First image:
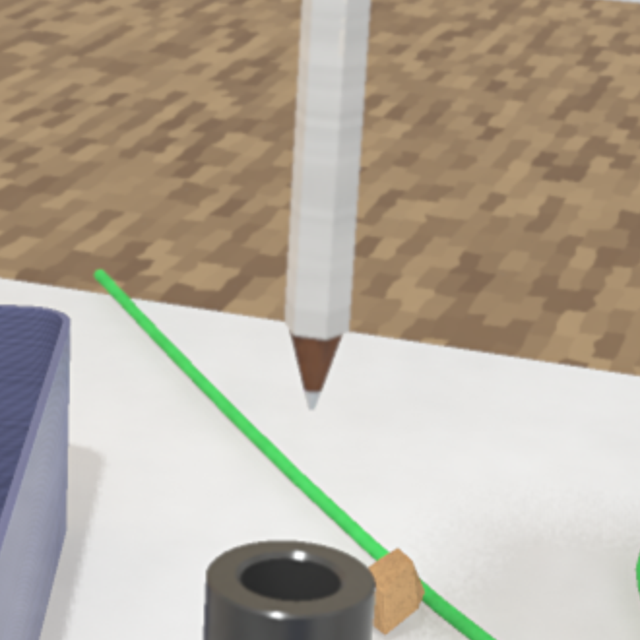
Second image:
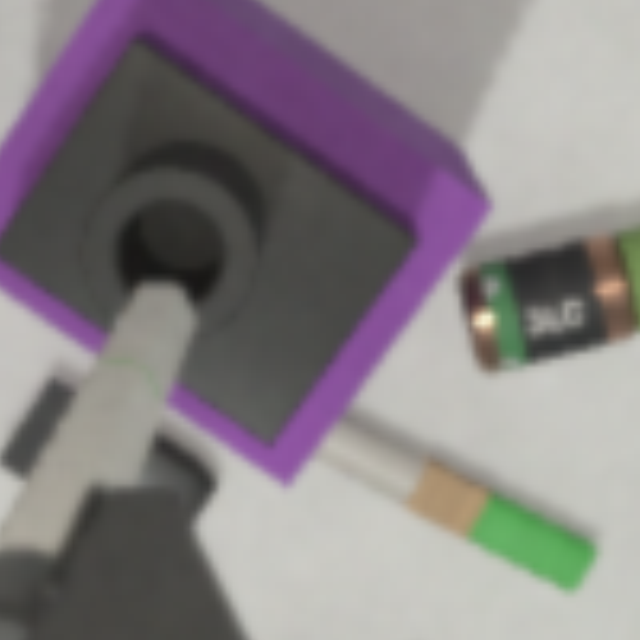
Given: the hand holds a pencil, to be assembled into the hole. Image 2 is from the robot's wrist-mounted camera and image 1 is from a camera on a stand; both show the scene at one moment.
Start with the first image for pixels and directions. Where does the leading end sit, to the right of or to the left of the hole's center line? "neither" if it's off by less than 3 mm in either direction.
neither
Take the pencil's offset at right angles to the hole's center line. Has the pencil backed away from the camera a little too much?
No
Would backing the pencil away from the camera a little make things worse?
No
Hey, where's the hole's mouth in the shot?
(290, 576)
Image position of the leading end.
(311, 409)
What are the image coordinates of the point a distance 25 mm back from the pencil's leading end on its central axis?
(321, 239)
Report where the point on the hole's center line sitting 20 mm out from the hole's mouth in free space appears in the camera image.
(298, 449)
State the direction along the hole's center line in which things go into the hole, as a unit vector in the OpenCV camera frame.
[-0.05, 0.94, 0.33]
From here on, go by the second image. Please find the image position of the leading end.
(167, 300)
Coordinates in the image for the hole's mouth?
(169, 256)
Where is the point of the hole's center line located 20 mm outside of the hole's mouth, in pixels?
(157, 278)
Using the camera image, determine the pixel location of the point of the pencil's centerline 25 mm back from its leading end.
(150, 335)
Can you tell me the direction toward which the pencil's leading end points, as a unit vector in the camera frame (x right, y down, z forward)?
[0.00, -0.26, 0.97]
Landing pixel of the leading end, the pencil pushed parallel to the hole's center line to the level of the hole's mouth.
(182, 268)
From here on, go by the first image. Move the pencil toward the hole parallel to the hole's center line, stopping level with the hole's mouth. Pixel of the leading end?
(301, 582)
